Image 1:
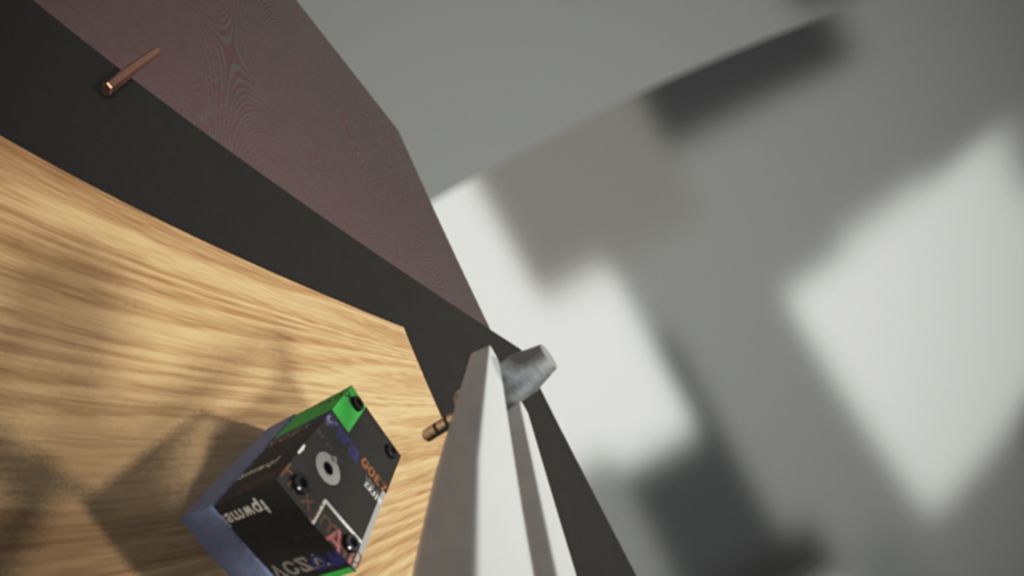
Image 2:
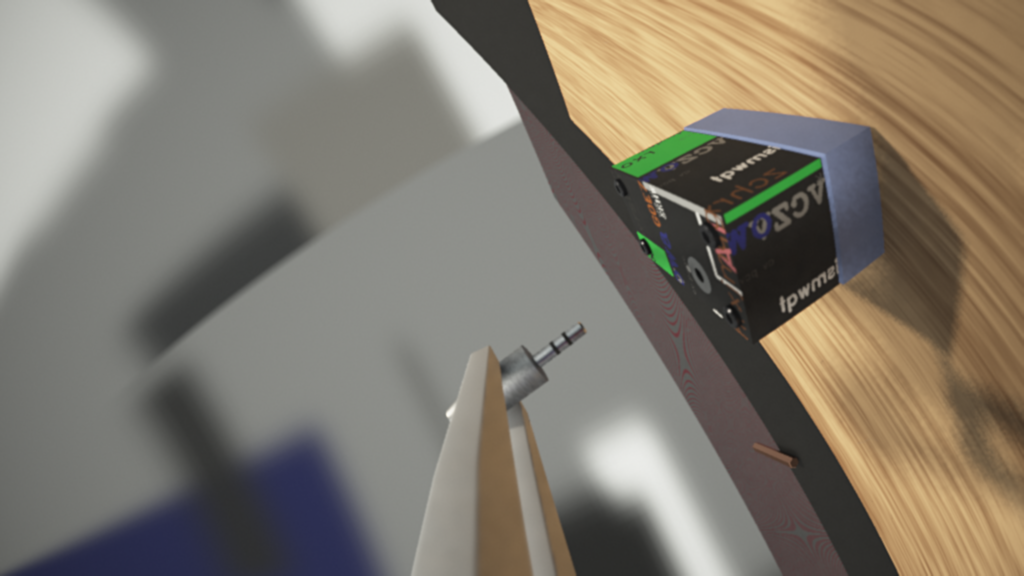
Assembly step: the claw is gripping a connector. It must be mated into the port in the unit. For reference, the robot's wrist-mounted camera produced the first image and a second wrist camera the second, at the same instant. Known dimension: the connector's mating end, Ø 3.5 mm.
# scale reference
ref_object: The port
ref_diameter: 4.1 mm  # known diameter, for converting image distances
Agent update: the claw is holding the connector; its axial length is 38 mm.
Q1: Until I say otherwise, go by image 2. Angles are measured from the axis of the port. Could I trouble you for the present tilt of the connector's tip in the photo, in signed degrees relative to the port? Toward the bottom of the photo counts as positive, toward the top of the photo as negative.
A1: -9.1°

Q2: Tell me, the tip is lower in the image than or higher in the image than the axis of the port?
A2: higher

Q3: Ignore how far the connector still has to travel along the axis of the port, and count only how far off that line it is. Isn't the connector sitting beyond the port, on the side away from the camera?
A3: No

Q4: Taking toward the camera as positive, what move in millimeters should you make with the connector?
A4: -1 mm
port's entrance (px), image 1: (328, 468)
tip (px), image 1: (425, 436)
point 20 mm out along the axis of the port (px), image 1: (384, 443)
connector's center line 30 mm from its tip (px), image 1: (520, 375)
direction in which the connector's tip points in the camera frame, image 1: [-0.80, 0.58, 0.17]
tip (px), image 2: (583, 326)
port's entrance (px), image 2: (699, 275)
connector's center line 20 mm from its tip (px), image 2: (514, 378)
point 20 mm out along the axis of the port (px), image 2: (629, 315)
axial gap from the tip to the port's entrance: 31 mm
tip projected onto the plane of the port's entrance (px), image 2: (695, 263)
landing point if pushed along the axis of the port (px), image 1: (335, 476)
